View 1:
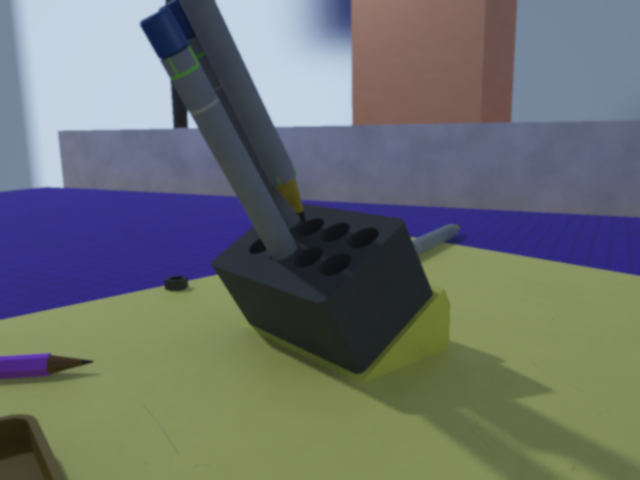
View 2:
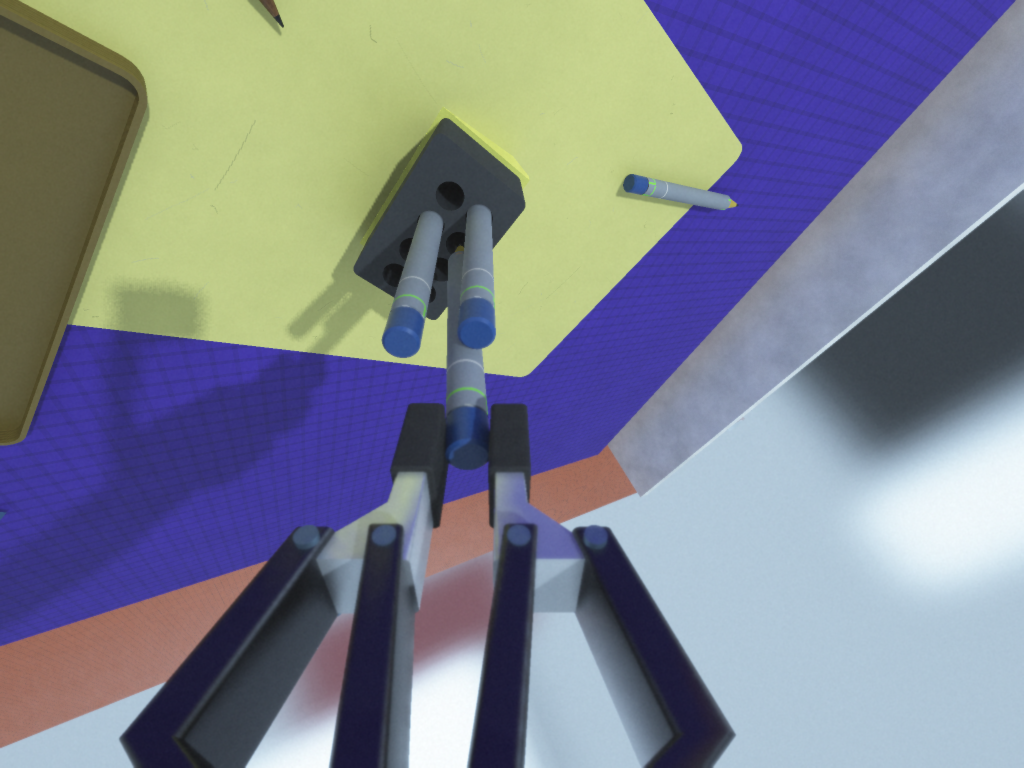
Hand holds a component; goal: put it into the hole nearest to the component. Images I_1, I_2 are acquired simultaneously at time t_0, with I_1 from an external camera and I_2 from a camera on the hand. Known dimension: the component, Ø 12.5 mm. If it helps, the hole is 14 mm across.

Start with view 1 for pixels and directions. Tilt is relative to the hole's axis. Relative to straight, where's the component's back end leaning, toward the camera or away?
It's leaning away from the camera.
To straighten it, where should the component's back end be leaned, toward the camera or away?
It should be leaned toward the camera.
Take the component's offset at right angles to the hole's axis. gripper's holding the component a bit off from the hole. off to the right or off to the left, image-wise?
to the left
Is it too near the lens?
No
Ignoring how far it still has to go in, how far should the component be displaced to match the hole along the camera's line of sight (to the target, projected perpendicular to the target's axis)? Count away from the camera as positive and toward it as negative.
-1.3 mm
